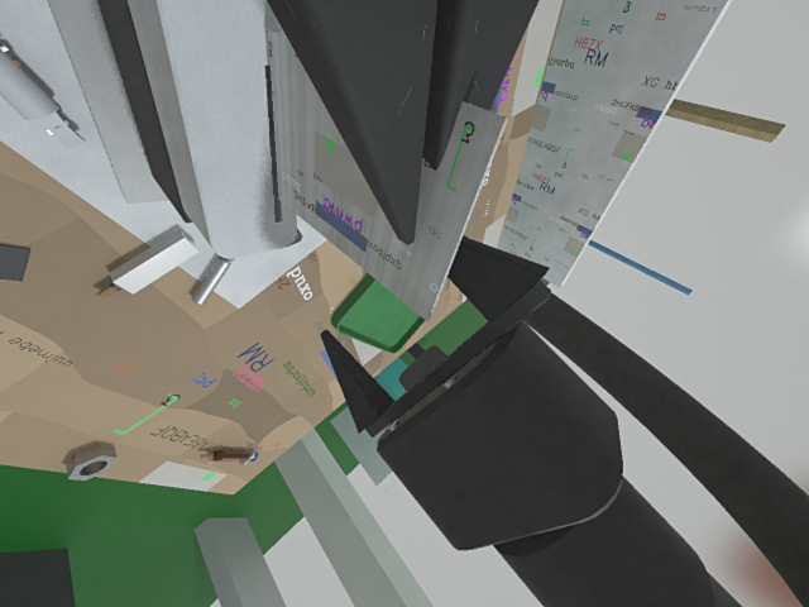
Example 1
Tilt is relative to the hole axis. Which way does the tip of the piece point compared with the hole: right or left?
Left
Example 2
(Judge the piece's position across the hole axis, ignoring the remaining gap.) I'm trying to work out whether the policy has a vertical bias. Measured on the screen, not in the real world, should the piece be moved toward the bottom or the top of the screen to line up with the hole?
Bottom
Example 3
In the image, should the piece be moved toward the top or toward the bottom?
Bottom
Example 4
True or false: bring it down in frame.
True
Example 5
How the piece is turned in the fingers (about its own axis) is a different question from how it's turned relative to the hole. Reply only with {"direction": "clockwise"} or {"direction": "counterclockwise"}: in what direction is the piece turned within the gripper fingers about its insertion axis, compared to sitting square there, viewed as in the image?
{"direction": "clockwise"}
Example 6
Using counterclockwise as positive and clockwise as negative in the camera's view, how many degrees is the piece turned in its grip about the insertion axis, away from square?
-14°
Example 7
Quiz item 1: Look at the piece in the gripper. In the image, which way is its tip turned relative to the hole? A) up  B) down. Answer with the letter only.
A
